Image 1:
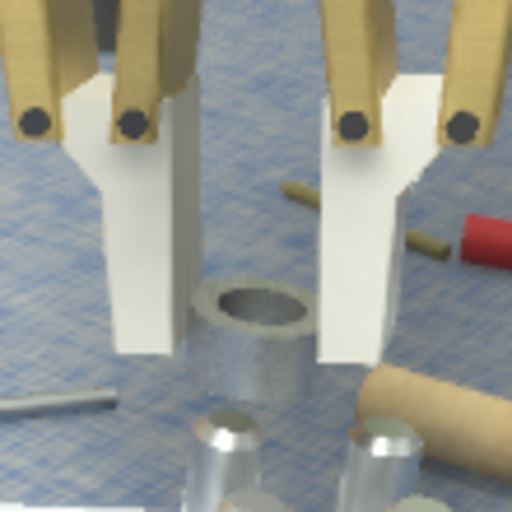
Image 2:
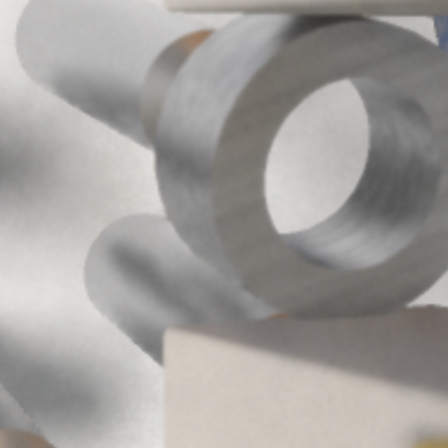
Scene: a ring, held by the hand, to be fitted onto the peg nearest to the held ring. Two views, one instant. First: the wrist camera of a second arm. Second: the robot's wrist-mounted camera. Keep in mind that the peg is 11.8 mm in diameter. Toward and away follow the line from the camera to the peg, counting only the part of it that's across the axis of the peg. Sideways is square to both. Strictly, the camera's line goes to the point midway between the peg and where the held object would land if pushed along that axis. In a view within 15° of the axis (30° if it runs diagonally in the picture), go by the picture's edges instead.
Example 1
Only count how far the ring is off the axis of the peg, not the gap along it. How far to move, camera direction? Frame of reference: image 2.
3.3 mm toward the camera.

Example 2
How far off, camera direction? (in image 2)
3.3 mm too far from the camera.

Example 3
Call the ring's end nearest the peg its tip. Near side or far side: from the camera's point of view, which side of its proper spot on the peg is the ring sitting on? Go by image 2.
Far side
